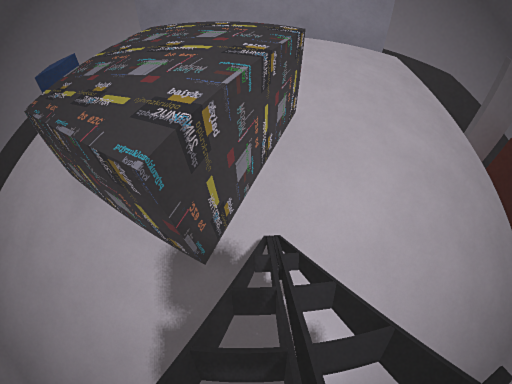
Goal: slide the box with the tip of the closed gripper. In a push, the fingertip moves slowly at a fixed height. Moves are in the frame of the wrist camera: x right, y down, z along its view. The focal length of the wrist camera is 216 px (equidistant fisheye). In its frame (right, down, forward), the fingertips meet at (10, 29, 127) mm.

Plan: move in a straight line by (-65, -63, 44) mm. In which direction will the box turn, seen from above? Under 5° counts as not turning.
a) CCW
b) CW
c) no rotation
c
